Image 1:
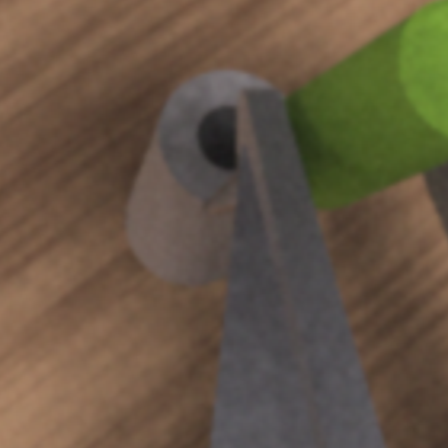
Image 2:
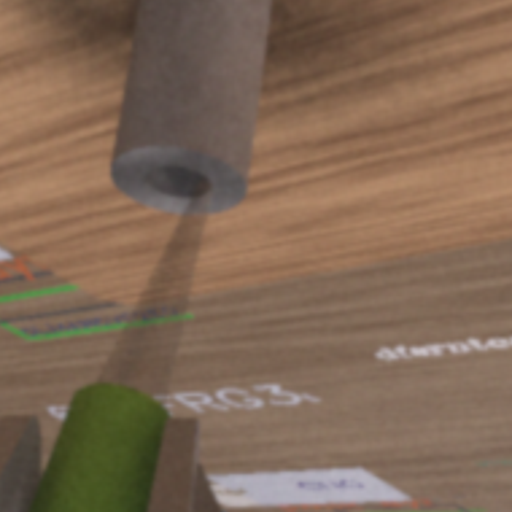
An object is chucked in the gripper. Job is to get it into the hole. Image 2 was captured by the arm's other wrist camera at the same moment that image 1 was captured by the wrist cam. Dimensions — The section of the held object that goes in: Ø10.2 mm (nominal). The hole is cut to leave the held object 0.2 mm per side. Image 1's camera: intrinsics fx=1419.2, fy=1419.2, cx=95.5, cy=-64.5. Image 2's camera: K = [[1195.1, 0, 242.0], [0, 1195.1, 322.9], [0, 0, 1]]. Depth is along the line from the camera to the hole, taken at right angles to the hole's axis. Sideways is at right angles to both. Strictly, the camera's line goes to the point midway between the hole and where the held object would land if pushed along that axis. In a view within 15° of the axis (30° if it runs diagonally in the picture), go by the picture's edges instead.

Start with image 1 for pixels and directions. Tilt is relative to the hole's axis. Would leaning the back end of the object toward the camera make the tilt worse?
Yes
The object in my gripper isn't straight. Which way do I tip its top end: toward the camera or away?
Away from the camera.
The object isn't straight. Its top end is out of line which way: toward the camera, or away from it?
toward
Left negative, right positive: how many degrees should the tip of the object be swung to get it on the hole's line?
12°
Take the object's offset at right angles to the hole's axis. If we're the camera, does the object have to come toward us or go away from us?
away from us
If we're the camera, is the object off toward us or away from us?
toward us
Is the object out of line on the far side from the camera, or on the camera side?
On the camera side, 14.3 mm.
